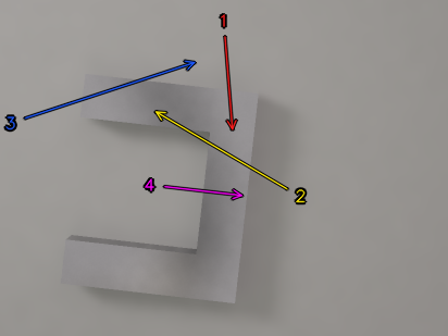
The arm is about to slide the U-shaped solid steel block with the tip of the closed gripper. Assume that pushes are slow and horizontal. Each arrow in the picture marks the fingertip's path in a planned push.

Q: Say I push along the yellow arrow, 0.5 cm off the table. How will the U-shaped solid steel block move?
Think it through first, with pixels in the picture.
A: The push goes from [287, 189] to [156, 112].
In the picture, it goes mostly left.
The center of mass is at [177, 188].
The push's line passes above the center of mass.
Pushing left, above the center of mass, turns it counterclockwise.
Answer: It slides, and turns counterclockwise by about 35° (seen from above).
